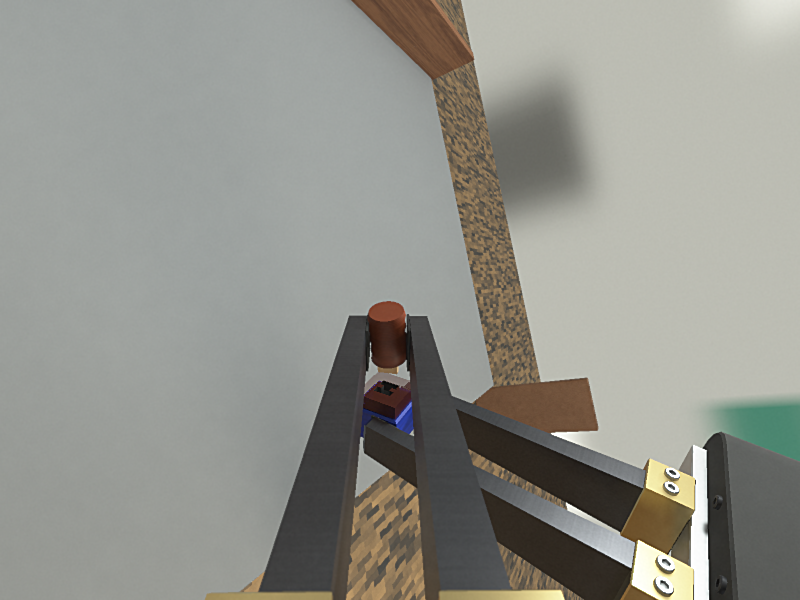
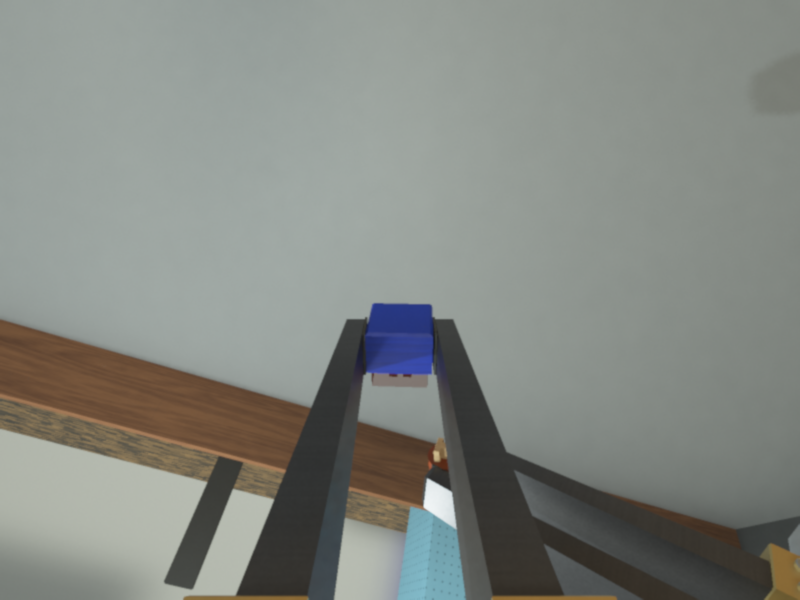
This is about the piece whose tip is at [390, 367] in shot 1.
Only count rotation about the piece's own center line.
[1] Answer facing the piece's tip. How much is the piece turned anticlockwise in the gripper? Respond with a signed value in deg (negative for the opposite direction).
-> 14.5
